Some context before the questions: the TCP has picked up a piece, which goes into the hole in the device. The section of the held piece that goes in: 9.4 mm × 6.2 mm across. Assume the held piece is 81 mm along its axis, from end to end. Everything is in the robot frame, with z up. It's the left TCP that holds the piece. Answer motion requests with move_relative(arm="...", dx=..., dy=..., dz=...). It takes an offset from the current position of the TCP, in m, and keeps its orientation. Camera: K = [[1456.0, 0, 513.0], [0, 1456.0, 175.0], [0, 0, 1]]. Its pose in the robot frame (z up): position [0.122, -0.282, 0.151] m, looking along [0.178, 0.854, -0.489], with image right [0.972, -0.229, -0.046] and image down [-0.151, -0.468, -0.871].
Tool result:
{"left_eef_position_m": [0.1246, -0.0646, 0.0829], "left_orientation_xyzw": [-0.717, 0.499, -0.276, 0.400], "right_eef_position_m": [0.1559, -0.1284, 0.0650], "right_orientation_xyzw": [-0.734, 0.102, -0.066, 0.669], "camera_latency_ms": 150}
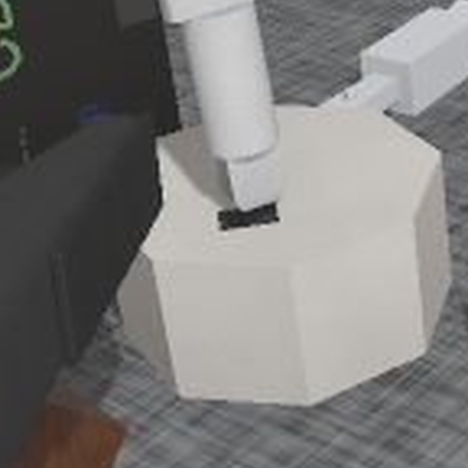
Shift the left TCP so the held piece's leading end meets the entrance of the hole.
move_relative(arm="left", dx=-0.0018, dy=0.0002, dz=-0.0031)

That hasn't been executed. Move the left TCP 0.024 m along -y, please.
move_relative(arm="left", dx=0.0000, dy=-0.0240, dz=0.0000)
